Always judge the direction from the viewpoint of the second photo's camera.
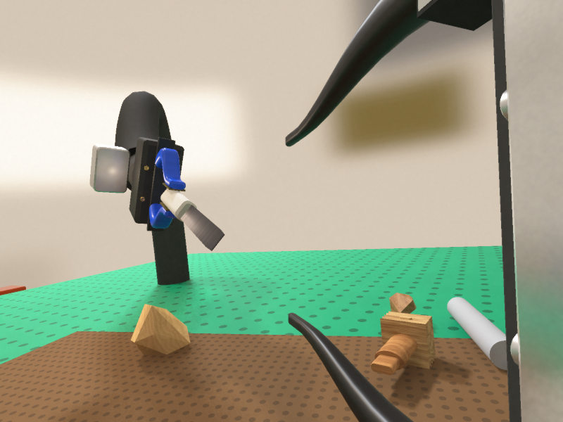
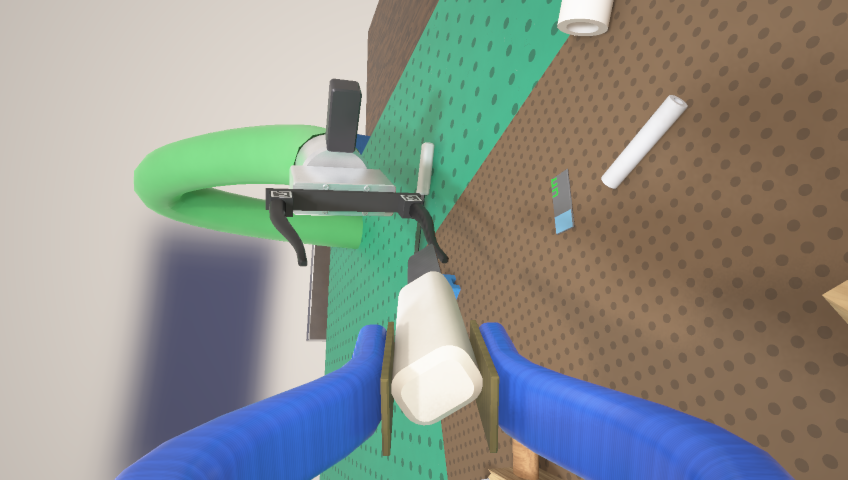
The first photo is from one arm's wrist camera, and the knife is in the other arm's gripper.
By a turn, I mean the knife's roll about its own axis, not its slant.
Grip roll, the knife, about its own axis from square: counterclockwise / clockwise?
Counterclockwise
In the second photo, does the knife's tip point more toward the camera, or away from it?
Away
